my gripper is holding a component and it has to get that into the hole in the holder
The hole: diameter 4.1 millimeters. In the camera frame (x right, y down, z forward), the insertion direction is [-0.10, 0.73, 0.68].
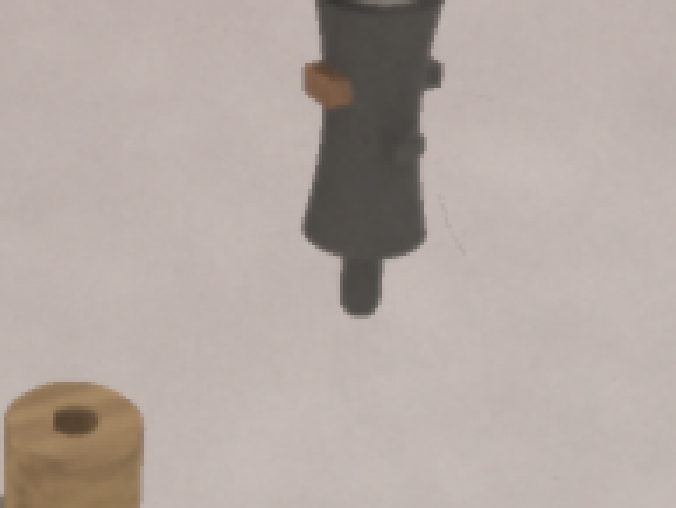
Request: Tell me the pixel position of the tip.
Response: (359, 309)

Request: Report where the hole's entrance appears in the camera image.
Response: (74, 420)

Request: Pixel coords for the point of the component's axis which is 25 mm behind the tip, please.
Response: (376, 45)

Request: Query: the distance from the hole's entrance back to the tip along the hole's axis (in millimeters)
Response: 9 mm

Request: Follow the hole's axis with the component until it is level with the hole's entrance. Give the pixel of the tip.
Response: (349, 390)

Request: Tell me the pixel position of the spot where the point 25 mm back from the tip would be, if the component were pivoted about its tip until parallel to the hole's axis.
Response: (389, 55)

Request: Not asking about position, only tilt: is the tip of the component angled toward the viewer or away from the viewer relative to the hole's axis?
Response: toward

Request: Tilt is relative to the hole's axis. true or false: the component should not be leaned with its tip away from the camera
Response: false

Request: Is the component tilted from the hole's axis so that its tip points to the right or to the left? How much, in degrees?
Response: right, 2 deg

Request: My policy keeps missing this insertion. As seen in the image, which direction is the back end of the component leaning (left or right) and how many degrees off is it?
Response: Left, 2 degrees

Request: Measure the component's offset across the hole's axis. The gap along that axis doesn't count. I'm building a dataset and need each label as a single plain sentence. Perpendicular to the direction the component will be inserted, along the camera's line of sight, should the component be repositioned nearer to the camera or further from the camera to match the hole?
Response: It should be repositioned nearer to the camera.

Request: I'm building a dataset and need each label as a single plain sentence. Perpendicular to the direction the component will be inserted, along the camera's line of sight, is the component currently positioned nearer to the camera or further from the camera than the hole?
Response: It is positioned further from the camera.
